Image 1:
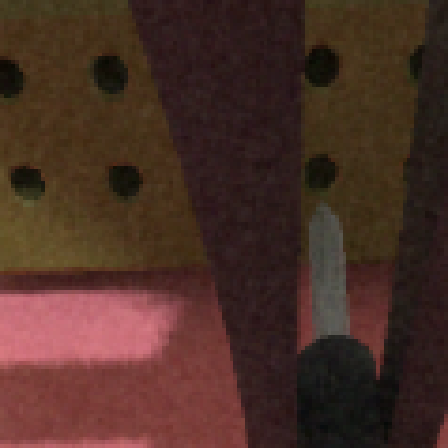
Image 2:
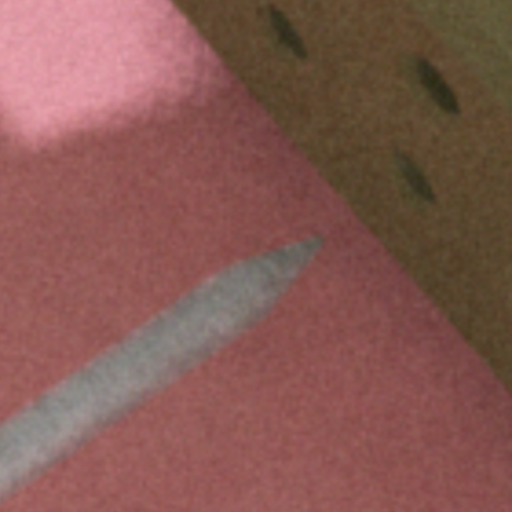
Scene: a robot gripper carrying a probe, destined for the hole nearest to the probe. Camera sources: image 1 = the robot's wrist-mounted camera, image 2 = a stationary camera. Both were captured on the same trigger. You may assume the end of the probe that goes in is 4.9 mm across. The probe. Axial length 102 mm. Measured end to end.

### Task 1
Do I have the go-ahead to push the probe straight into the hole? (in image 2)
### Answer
Yes. It's lined up and straight, so push it straight in.
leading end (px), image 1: (322, 203)
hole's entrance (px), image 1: (320, 176)
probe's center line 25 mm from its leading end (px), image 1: (329, 300)
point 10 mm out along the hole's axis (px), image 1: (323, 210)
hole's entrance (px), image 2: (407, 179)
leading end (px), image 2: (322, 238)
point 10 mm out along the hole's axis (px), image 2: (305, 251)
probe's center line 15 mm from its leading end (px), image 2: (164, 348)
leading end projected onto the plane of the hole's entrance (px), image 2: (408, 178)
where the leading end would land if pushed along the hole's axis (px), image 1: (320, 174)

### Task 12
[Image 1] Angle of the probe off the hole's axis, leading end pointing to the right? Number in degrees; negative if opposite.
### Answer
0

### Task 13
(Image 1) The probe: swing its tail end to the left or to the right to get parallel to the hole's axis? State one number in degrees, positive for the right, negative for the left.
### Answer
0
